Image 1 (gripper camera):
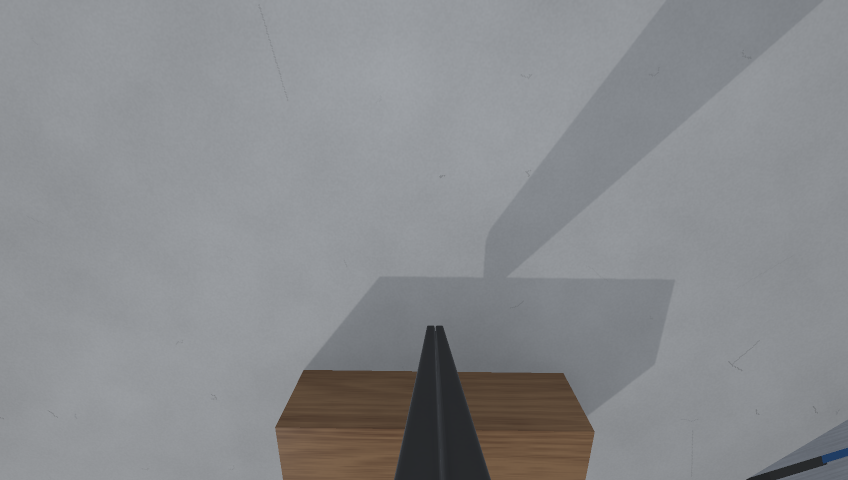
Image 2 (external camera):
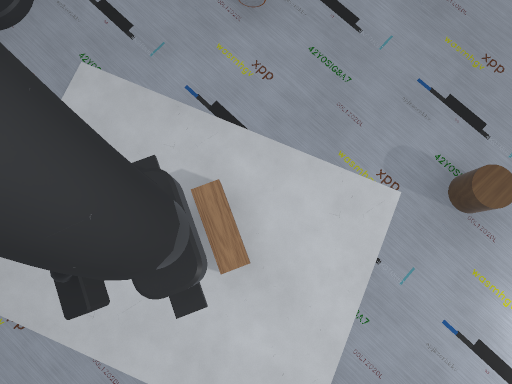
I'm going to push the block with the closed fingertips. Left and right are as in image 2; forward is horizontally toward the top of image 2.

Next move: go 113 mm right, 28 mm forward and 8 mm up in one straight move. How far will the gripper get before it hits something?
About 10 mm
